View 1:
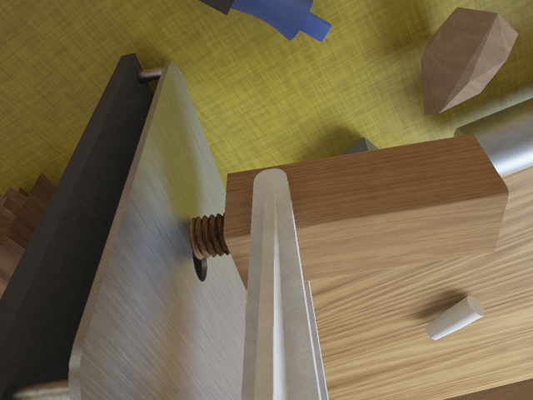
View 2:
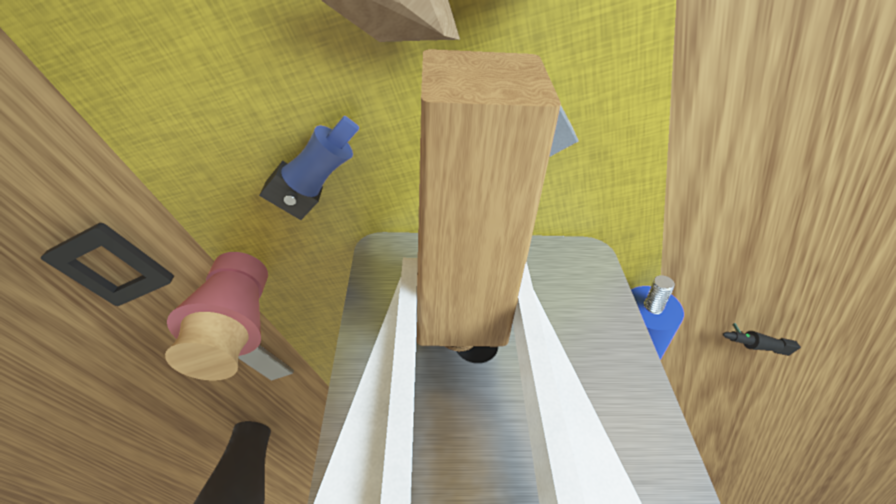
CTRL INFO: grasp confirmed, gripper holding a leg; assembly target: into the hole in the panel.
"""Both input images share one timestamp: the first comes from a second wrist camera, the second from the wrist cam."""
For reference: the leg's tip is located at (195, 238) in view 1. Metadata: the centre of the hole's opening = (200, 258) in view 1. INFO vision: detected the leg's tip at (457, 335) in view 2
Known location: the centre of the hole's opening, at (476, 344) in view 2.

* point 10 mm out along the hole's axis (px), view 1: (226, 254)
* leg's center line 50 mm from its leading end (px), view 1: (331, 216)
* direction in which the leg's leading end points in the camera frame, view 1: [-0.98, 0.16, 0.12]
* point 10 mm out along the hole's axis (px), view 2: (478, 328)
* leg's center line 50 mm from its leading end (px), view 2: (468, 238)
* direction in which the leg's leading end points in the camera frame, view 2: [-0.05, 0.72, 0.69]
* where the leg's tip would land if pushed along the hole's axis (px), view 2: (457, 335)
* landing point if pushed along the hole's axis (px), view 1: (195, 238)
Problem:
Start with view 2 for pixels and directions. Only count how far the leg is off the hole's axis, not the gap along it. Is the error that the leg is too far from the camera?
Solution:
Yes
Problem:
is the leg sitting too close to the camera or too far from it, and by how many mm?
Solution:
too far from the camera, 2.9 mm
